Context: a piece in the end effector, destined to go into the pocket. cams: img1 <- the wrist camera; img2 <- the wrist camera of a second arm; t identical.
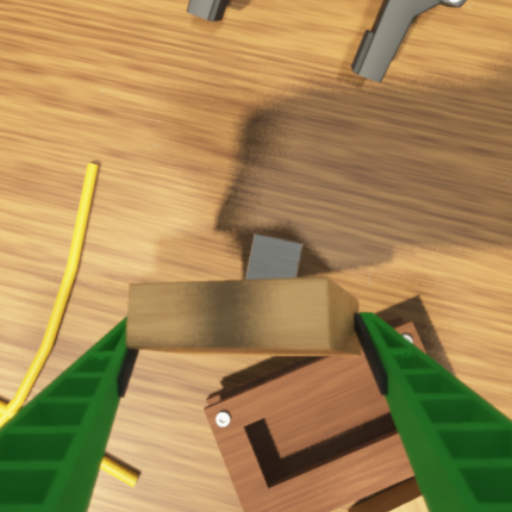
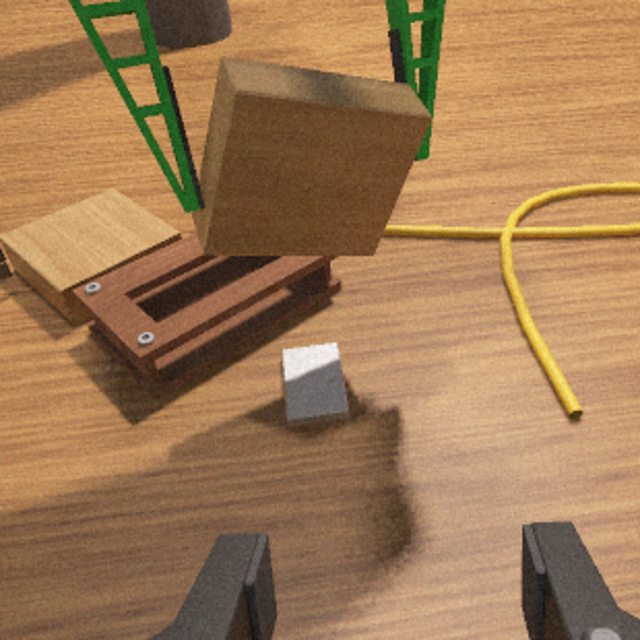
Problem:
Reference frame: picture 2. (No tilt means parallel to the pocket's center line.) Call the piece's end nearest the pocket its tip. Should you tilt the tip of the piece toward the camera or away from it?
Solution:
toward
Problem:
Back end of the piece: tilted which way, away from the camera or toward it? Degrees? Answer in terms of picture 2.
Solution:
Toward the camera, 8.2°
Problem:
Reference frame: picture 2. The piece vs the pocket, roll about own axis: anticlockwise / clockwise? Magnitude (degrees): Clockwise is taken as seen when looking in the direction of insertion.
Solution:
21.6° clockwise
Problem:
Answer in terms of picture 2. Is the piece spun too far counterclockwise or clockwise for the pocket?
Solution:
Clockwise
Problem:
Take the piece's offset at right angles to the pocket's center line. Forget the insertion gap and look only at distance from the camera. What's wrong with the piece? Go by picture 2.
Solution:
Too close to the camera.
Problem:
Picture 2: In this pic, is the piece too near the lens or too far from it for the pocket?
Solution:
Too near
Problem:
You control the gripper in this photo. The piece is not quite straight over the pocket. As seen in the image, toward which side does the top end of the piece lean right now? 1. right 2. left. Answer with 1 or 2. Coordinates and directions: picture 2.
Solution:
1
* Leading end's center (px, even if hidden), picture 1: (276, 328)
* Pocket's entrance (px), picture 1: (331, 425)
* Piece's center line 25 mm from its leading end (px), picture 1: (253, 322)
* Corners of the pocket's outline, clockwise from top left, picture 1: (243, 426), (394, 362), (421, 423), (268, 488)
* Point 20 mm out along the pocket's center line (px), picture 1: (340, 440)
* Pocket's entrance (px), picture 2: (214, 270)
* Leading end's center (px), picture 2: (286, 238)
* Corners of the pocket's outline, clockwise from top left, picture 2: (124, 293), (262, 225), (297, 248), (157, 323)
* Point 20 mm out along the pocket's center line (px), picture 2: (203, 225)
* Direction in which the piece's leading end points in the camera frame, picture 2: [-0.34, 0.69, 0.64]
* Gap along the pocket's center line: 32 mm
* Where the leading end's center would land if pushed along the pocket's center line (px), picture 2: (297, 316)
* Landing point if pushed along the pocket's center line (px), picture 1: (271, 319)
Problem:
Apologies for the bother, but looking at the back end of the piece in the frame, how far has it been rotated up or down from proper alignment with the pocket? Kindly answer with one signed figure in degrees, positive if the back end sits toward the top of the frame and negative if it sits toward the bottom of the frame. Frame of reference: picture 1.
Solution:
+9.7°
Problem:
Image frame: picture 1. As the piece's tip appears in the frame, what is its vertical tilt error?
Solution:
Tip tilted down
